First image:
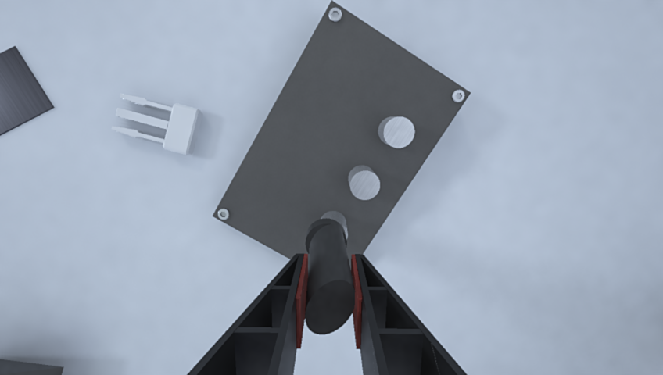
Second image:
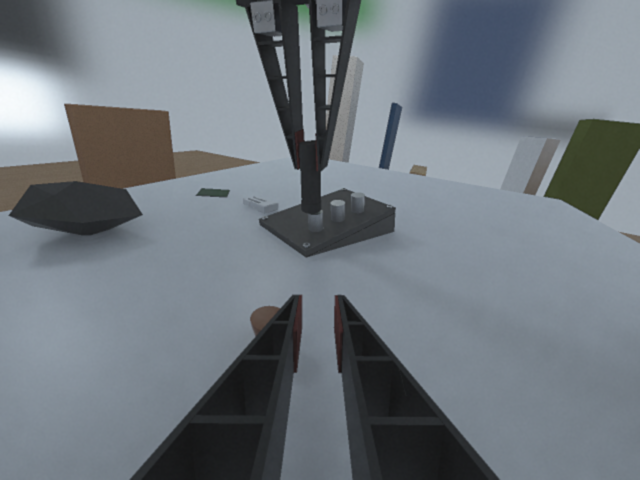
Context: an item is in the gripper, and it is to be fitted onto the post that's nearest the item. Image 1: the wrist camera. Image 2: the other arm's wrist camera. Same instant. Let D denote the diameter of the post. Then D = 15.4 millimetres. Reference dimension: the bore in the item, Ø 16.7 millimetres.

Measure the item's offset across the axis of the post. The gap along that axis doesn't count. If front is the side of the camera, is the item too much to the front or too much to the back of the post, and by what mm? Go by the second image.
Too much to the back, 1.3 mm.

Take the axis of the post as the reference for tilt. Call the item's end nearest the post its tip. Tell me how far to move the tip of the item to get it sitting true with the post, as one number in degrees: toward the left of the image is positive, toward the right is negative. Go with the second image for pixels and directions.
-2°

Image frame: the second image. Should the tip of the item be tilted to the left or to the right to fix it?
The tip should be tilted to the right.

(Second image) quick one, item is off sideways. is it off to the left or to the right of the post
to the left

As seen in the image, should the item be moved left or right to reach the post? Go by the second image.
Right

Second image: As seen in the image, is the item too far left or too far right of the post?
Too far left
